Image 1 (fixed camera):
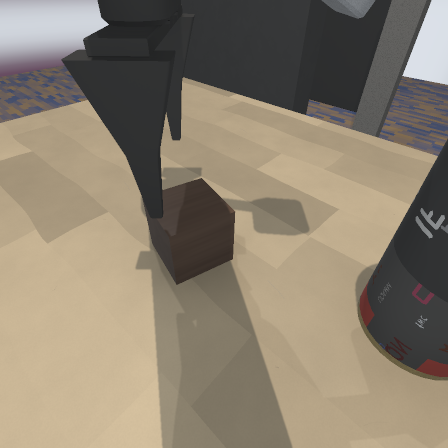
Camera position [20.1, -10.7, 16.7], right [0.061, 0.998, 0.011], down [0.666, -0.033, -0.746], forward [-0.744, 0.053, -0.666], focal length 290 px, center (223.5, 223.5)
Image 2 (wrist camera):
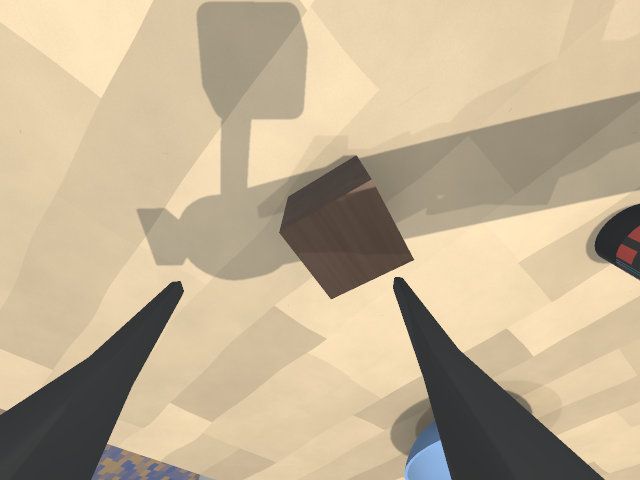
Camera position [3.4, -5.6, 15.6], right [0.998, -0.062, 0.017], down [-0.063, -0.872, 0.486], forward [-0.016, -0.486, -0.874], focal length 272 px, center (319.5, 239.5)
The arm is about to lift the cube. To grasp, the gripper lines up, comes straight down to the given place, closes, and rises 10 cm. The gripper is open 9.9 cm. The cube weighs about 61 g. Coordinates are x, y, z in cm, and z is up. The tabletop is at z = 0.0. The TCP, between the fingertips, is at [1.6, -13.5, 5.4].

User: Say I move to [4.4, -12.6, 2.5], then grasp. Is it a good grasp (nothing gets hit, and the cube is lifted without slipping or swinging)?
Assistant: Yes

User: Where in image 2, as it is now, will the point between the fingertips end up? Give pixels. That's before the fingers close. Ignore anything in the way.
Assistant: [342, 234]

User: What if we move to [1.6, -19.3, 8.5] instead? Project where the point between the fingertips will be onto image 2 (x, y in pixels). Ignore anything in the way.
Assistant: [297, 421]

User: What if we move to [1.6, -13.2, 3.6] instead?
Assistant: [290, 257]
